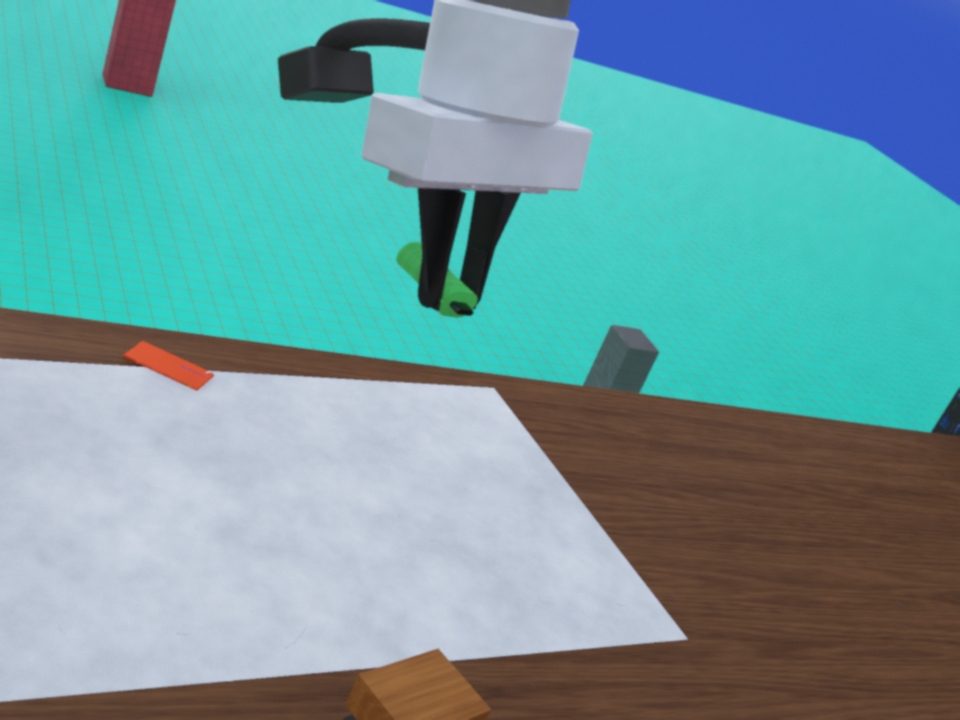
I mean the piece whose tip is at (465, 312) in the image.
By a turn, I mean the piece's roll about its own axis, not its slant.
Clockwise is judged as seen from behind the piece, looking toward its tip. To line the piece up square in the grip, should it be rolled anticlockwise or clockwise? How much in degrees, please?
clockwise, 8.9°
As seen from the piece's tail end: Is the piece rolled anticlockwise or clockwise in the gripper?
anticlockwise
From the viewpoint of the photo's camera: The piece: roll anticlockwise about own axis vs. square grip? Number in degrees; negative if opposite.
-8.9
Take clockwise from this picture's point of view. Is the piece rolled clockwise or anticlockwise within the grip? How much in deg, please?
clockwise, 8.9°
